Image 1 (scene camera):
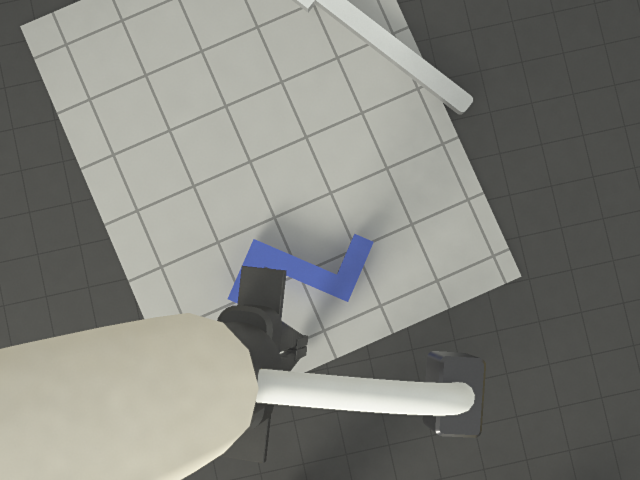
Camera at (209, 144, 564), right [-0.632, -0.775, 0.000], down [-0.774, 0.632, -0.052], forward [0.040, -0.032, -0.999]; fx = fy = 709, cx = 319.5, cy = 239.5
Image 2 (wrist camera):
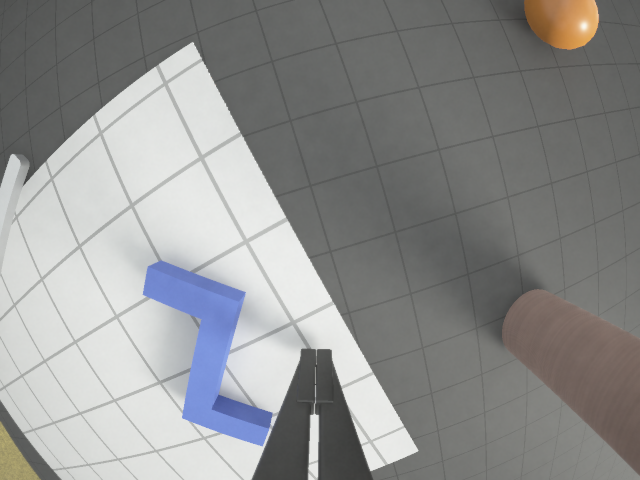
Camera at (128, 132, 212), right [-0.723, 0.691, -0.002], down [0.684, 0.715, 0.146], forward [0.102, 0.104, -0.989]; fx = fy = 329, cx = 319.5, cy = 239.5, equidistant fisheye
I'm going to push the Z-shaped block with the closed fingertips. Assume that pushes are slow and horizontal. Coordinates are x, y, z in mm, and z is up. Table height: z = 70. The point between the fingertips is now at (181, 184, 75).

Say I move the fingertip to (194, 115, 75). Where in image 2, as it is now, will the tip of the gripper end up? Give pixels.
(189, 269)

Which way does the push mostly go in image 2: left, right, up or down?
left

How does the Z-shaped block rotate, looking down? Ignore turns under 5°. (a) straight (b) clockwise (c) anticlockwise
c
